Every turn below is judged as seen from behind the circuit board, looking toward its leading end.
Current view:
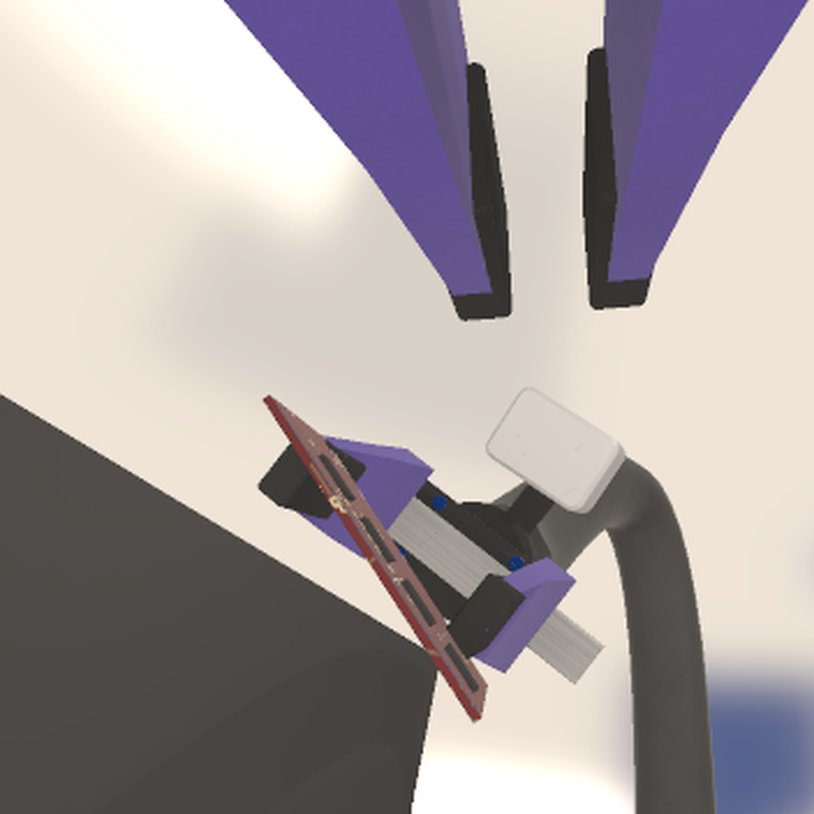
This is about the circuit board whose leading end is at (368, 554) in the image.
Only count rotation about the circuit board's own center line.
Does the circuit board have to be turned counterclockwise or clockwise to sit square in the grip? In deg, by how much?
clockwise, 18 degrees
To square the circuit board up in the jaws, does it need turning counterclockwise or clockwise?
clockwise
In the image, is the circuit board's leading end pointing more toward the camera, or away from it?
toward
